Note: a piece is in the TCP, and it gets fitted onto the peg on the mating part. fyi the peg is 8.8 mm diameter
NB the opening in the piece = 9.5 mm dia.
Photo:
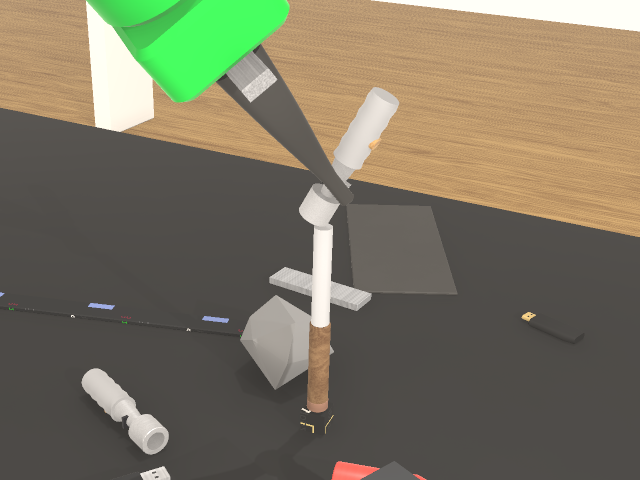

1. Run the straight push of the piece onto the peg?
Not yet. Swing the piece's tail end 26 degrees left and 6 degrees away from the camera, pivoting on its leading end. Shift the piece 4.9 mm right and 2.7 mm away from the camera. Then push it straight on.
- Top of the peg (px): [323, 226]
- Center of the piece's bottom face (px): [313, 216]
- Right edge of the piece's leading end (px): [327, 223]
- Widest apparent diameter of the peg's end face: 19 px
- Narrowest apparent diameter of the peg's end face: 8 px
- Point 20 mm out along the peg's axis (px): [324, 186]
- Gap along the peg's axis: 6.0 mm
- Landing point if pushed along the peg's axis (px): [312, 228]
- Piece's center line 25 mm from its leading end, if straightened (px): [314, 164]
